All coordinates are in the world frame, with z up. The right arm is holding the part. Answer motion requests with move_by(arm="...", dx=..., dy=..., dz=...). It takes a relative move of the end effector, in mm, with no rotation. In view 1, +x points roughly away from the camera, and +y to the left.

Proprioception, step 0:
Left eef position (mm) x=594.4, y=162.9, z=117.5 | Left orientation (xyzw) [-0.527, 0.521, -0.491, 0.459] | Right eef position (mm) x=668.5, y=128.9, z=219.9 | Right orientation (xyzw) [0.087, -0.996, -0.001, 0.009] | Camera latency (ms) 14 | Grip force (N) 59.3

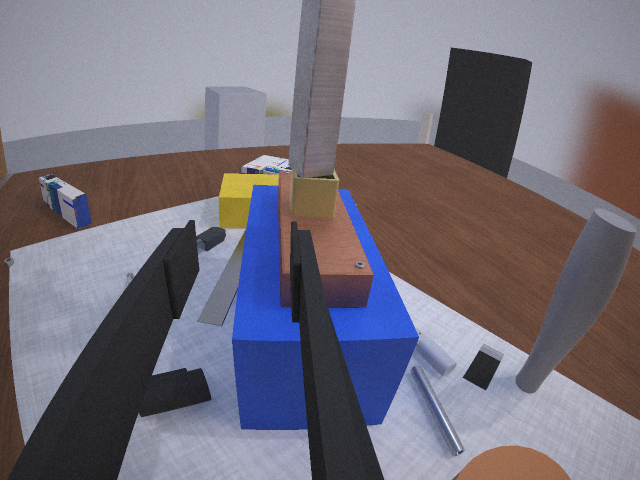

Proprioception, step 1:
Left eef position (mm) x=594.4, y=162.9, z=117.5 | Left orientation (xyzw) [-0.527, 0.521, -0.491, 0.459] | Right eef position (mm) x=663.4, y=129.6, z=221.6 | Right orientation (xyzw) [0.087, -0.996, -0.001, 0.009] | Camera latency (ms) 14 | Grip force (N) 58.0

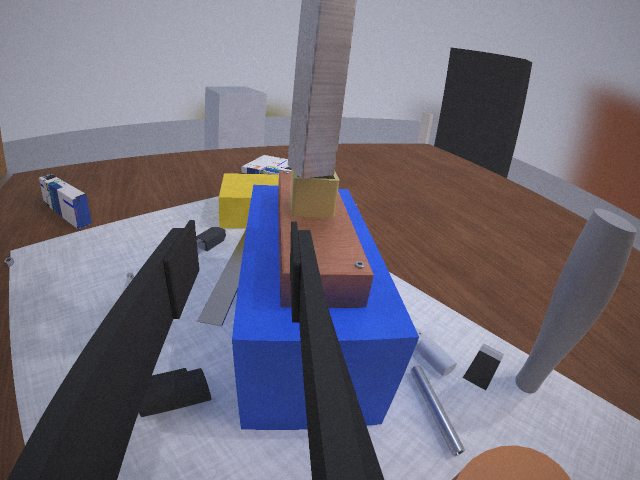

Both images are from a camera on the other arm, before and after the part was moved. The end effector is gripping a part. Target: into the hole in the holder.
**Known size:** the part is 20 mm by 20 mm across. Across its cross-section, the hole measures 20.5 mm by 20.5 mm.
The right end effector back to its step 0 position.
move_by(arm="right", dx=5.1, dy=-0.7, dz=-1.7)
